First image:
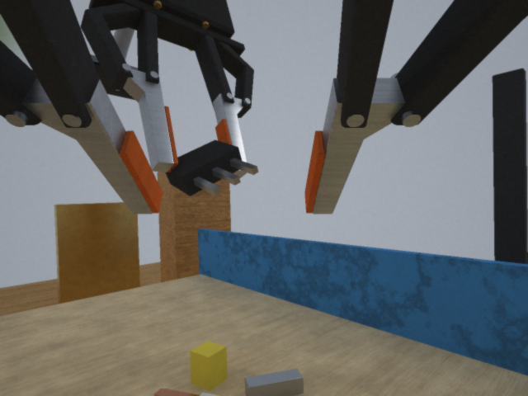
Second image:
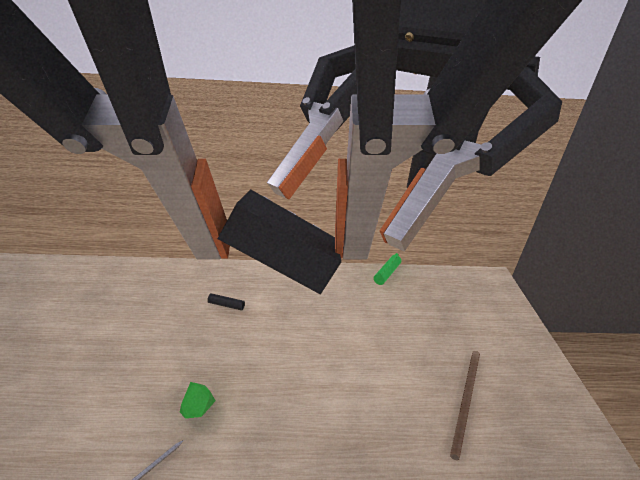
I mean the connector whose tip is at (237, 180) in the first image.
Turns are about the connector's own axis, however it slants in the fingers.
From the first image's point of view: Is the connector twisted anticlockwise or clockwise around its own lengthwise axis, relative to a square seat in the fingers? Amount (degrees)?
31° anticlockwise
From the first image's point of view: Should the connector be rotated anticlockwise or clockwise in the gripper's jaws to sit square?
Clockwise
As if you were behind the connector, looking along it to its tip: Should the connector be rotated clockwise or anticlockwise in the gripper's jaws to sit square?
Anticlockwise
